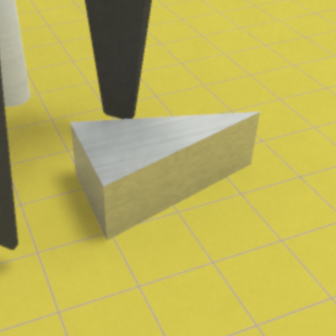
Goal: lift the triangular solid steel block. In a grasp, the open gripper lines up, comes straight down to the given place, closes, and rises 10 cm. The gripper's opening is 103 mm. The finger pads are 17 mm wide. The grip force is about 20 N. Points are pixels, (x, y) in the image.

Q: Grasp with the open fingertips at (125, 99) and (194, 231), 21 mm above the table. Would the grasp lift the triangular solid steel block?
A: Yes
